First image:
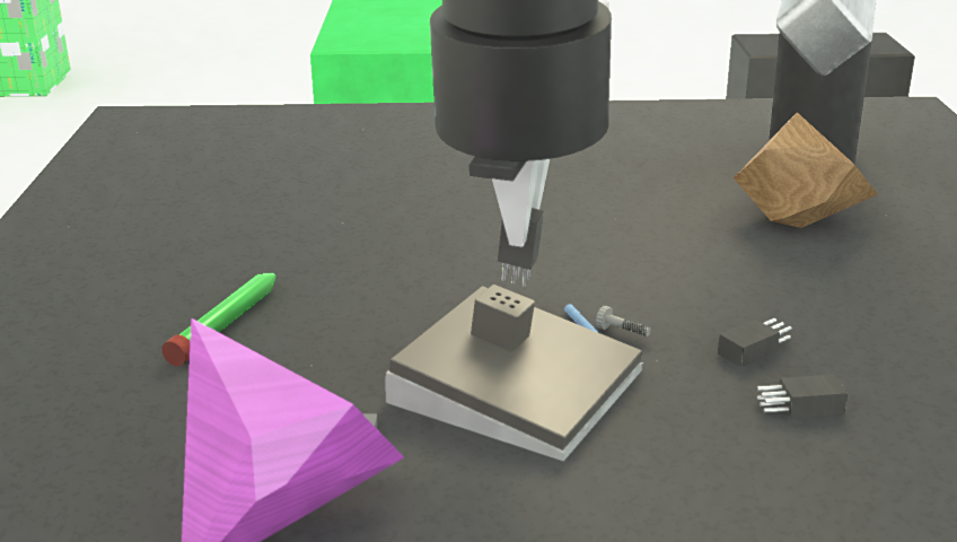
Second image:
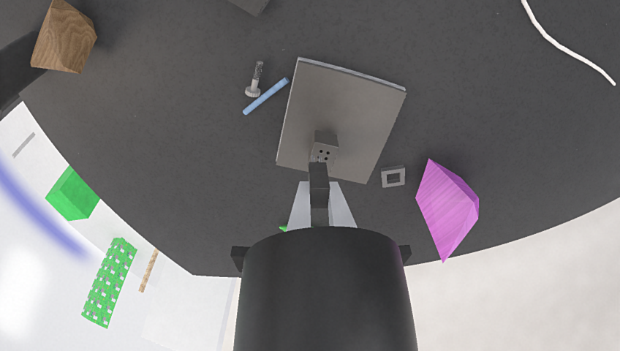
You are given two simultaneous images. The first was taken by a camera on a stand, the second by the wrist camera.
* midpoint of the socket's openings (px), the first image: [505, 300]
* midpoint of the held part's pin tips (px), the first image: [515, 279]
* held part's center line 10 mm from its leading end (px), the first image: [517, 262]
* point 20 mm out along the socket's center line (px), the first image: [510, 263]
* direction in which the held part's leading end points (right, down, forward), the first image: [-0.09, 0.82, 0.56]
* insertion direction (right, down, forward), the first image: [-0.11, 0.85, 0.51]
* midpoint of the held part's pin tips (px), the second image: [315, 162]
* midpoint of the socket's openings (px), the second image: [322, 158]
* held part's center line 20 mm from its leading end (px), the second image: [317, 180]
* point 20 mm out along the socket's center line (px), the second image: [323, 174]
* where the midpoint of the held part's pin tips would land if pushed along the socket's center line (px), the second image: [315, 155]
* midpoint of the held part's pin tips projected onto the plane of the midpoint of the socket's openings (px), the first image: [512, 296]
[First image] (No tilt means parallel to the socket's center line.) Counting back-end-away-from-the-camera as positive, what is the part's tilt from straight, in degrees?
-4 degrees
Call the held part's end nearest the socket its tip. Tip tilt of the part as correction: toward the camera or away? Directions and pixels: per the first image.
As correction, the tip should be tilted 4° toward the camera.
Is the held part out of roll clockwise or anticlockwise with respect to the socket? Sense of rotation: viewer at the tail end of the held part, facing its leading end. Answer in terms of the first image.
anticlockwise
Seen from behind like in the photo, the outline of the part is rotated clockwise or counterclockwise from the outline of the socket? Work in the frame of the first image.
counterclockwise
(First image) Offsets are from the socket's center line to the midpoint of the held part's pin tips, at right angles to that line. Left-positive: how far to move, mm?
3.2 mm
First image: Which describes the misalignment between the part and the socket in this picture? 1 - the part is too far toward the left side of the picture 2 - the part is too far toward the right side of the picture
2
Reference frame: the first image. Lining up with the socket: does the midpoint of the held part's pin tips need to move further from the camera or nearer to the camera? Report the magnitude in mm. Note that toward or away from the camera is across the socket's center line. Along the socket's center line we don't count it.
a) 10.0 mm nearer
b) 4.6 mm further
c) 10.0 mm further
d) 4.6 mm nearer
d
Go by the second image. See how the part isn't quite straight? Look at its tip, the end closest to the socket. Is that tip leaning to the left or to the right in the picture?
Left
